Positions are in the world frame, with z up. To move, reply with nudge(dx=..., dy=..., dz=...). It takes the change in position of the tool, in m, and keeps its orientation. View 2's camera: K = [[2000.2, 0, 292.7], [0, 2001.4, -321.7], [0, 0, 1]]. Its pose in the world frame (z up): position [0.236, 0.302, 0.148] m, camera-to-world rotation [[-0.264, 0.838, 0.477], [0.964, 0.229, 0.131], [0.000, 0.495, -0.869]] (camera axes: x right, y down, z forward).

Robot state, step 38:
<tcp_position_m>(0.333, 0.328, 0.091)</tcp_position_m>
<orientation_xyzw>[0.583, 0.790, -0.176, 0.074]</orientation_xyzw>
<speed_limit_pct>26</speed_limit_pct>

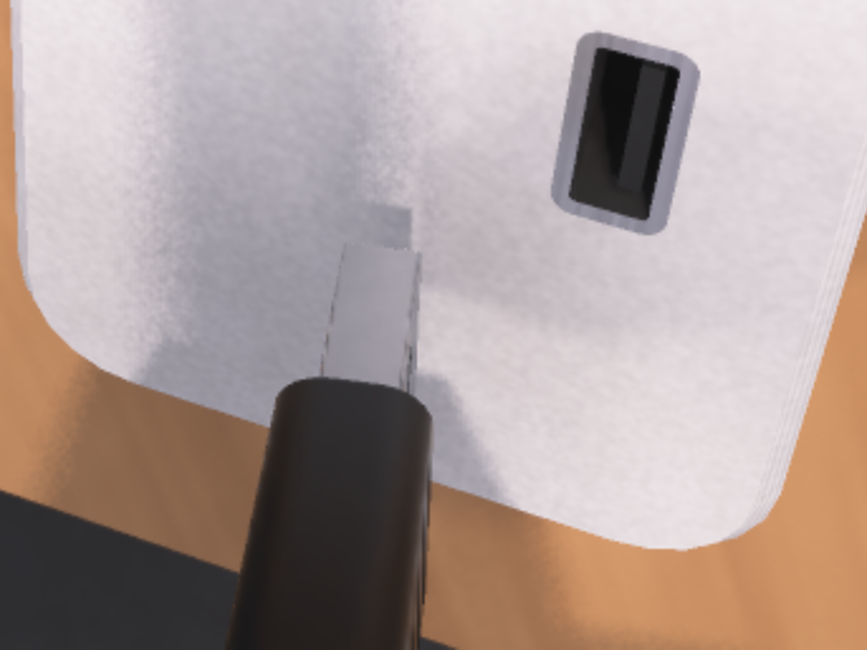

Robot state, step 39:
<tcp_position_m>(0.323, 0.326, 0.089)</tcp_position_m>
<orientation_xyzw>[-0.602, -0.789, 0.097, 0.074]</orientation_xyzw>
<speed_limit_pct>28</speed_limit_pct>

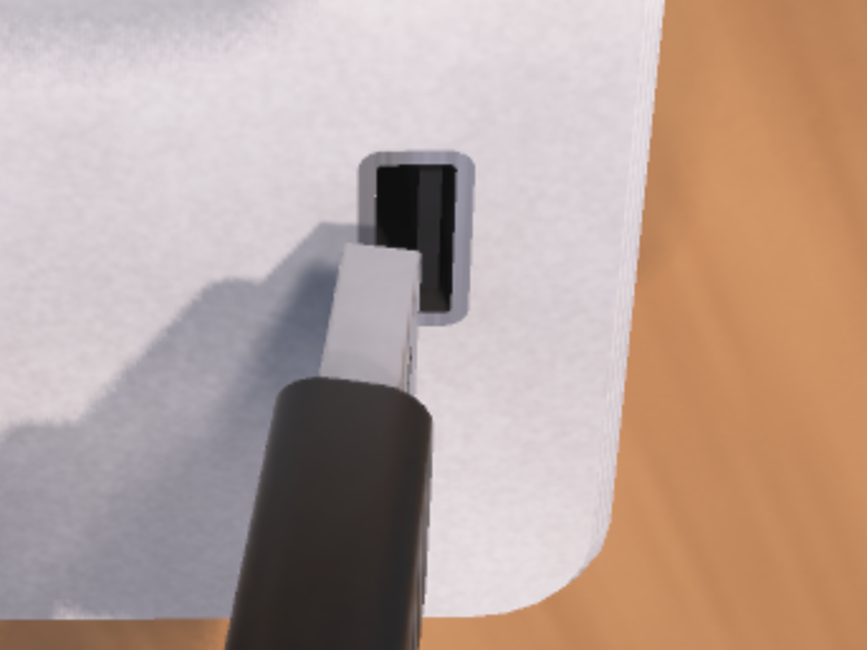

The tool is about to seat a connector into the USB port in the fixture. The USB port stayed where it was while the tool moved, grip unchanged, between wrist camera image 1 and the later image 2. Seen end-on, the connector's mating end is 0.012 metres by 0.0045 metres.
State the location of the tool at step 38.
(0.333, 0.328, 0.091)
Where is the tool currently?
(0.323, 0.326, 0.089)
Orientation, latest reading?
[-0.602, -0.789, 0.097, 0.074]
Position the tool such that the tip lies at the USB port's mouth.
nudge(dx=-0.002, dy=0.002, dz=-0.005)
